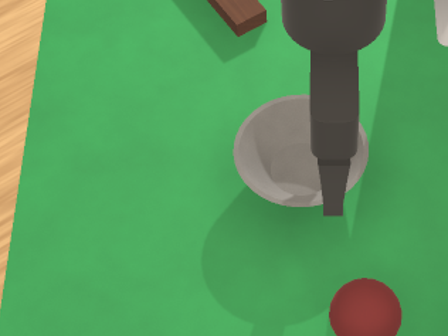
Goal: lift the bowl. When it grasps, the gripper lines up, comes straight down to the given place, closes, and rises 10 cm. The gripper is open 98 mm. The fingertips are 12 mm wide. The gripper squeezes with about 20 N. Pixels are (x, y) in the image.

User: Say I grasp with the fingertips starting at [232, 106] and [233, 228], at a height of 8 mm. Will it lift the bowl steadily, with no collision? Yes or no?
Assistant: No
